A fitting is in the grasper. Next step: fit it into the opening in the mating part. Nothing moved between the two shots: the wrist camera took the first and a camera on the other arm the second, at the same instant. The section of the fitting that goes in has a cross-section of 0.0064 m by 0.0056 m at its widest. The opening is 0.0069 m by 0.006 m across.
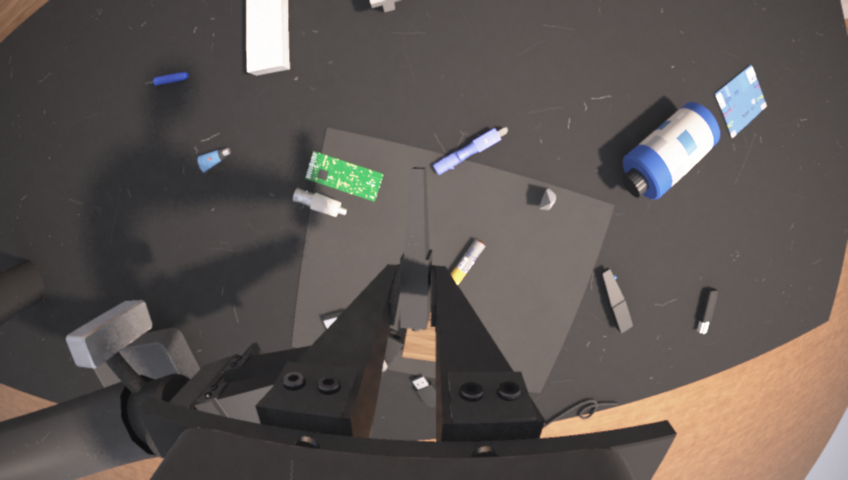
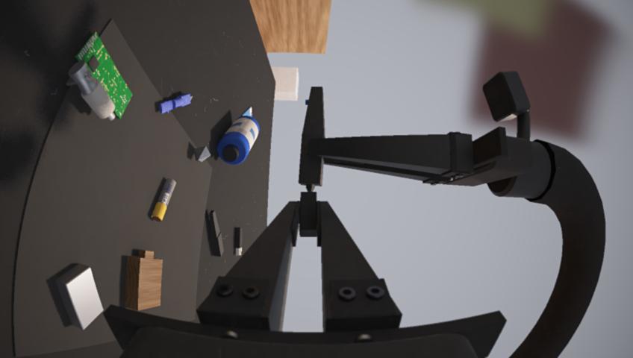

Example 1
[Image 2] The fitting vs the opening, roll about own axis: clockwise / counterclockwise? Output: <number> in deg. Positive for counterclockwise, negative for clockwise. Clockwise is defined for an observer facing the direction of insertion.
-6.7
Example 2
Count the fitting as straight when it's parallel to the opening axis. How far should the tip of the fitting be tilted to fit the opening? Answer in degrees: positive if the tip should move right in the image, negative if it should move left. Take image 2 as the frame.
+2.8°
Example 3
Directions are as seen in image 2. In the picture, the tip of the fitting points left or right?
left
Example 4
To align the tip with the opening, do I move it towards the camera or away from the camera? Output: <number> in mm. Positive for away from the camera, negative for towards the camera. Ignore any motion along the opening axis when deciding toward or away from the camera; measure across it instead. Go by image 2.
-7
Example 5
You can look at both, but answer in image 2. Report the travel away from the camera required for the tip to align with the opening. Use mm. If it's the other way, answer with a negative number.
-7
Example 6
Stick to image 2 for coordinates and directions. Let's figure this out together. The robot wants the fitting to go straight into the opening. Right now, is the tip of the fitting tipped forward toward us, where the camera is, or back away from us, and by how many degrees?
Back away from us, 29.7 degrees.
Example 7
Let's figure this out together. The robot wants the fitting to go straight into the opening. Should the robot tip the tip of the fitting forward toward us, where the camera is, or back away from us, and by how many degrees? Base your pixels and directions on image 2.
Forward toward us, 29.7 degrees.
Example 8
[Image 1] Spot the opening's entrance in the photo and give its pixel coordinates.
(396, 335)
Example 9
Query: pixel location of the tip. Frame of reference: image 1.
(415, 329)
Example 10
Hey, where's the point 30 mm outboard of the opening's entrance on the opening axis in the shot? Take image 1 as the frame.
(426, 288)
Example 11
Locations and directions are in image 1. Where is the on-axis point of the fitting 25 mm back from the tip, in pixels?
(416, 284)
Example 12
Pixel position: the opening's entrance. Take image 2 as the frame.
(308, 195)
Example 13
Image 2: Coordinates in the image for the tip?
(310, 191)
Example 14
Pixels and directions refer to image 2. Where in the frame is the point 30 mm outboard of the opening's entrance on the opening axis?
(309, 161)
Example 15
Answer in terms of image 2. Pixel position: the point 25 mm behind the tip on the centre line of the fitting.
(312, 156)
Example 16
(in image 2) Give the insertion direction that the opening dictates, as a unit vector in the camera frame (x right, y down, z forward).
[0.00, 0.79, -0.61]
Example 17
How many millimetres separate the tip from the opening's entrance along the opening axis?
8 mm
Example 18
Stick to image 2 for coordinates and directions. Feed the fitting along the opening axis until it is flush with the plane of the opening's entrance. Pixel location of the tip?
(309, 201)
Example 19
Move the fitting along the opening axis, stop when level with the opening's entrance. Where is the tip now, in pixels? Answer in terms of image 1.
(407, 342)
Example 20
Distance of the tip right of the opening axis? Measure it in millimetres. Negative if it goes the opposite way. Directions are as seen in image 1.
7
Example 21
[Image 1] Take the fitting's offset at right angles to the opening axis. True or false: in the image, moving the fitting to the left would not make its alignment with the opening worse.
True
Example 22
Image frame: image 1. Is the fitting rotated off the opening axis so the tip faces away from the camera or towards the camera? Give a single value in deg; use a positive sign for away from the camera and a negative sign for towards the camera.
10.9
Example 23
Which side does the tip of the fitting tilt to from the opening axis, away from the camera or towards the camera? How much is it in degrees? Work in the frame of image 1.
10.9° away
